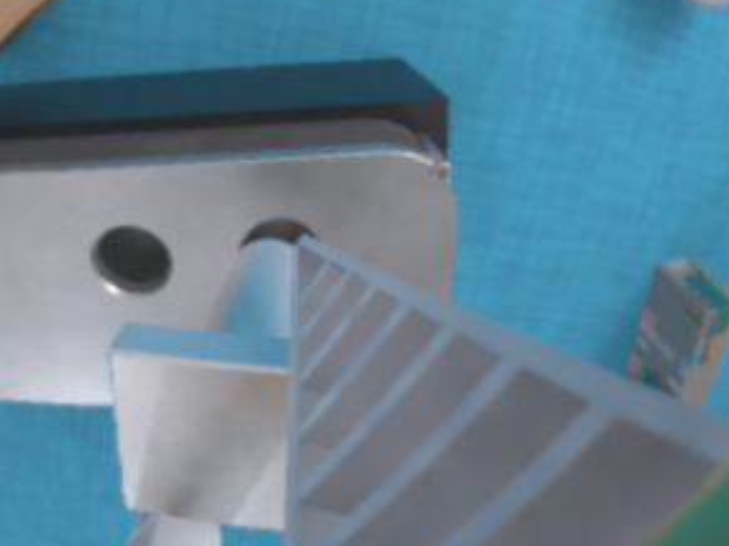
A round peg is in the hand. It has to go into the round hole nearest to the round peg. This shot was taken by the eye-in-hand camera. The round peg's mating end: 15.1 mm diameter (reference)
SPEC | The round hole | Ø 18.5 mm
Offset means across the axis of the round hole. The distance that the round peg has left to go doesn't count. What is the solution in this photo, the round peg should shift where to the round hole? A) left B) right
B
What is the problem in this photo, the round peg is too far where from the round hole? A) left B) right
A
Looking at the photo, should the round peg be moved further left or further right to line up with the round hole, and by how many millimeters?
Further right, 2.1 mm
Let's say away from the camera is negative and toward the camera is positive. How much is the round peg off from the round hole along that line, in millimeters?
+10.6 mm
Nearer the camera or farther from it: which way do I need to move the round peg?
Farther from it.
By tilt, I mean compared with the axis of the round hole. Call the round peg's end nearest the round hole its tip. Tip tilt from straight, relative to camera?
7° away from the camera.
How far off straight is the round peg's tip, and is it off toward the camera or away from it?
7°, away from the camera
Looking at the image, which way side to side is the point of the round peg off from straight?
Right
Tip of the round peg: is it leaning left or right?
Right.
